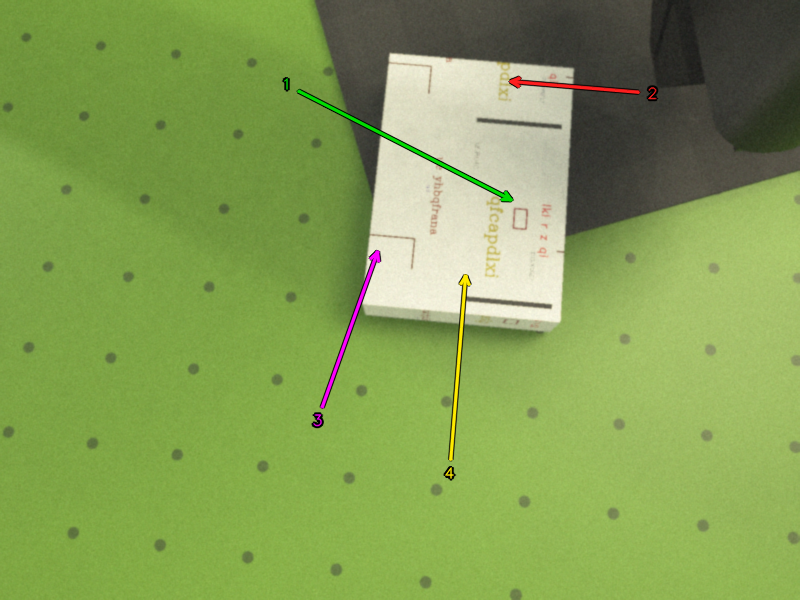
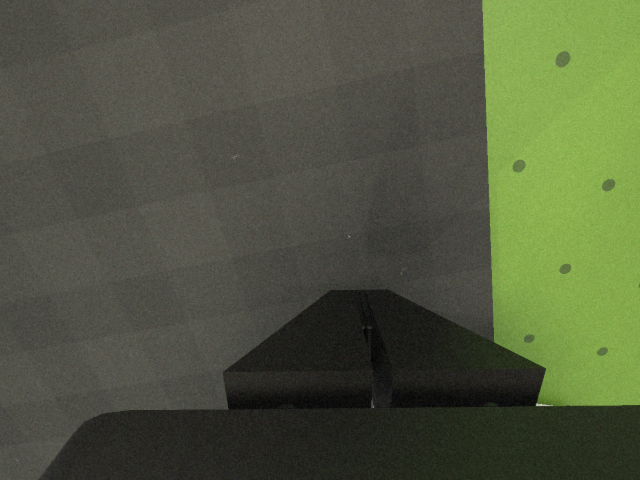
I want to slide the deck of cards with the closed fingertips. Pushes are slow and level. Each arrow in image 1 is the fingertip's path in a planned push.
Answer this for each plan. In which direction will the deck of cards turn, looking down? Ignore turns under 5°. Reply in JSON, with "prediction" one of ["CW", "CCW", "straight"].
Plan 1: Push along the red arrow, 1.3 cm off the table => {"prediction": "CCW"}
